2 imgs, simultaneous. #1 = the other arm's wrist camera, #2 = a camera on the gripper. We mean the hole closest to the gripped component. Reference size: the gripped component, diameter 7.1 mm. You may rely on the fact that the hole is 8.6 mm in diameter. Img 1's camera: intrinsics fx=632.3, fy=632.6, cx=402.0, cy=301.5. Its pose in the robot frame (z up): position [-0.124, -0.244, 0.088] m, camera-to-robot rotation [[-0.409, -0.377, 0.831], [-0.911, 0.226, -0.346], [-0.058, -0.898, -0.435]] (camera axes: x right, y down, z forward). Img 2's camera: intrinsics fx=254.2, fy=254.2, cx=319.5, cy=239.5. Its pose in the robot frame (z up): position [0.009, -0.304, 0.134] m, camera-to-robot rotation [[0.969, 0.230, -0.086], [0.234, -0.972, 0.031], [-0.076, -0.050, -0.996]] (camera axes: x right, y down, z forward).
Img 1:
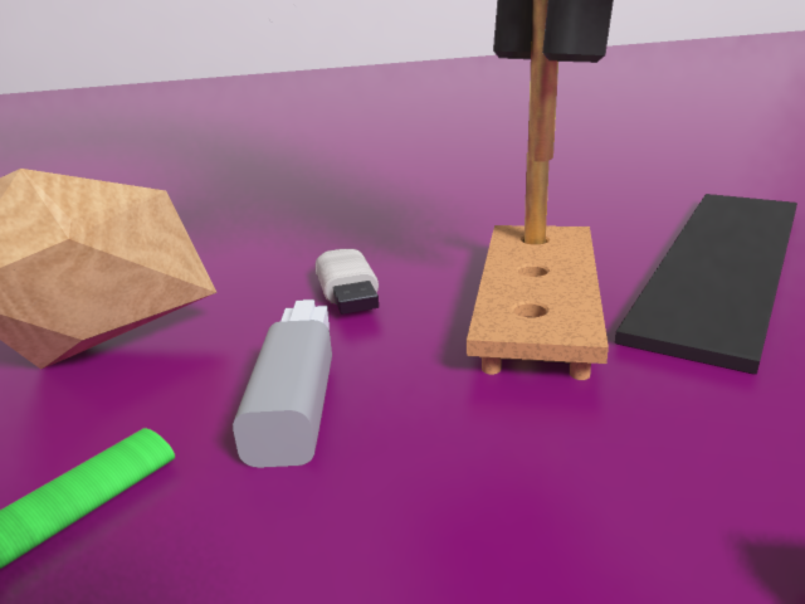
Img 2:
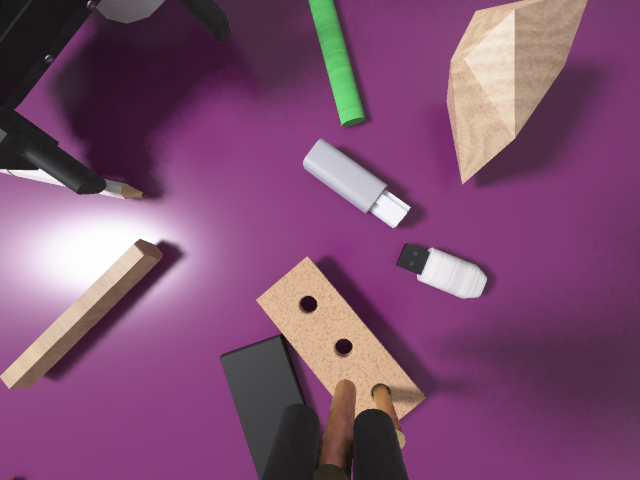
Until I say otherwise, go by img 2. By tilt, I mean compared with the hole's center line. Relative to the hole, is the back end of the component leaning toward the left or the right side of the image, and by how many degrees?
Toward the left side, 5 degrees
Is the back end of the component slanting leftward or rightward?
It slants leftward.
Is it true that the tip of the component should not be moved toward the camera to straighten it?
No
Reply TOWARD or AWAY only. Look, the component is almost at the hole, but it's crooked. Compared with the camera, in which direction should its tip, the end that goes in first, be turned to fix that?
TOWARD
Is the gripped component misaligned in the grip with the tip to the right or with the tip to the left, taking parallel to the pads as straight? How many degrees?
5° right
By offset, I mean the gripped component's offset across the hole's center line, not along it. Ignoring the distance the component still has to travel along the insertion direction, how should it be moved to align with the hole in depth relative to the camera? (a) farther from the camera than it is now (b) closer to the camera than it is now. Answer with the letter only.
b
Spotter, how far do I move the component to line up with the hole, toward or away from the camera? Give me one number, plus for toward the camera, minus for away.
+1.5 mm
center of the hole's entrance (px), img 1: [532, 270]
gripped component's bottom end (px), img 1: [540, 156]
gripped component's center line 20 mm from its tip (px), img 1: [543, 83]
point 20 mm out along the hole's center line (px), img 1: [535, 205]
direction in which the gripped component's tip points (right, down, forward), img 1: [0.08, 0.83, 0.55]
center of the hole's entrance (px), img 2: [344, 348]
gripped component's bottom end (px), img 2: [345, 390]
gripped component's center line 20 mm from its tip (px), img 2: [340, 423]
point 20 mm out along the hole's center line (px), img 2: [345, 367]
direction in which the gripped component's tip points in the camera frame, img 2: [0.17, 0.15, 0.97]
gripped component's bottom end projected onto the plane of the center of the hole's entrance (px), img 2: [344, 351]
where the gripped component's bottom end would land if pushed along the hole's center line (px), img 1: [536, 268]
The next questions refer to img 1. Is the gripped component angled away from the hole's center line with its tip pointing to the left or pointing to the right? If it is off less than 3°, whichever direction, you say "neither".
neither
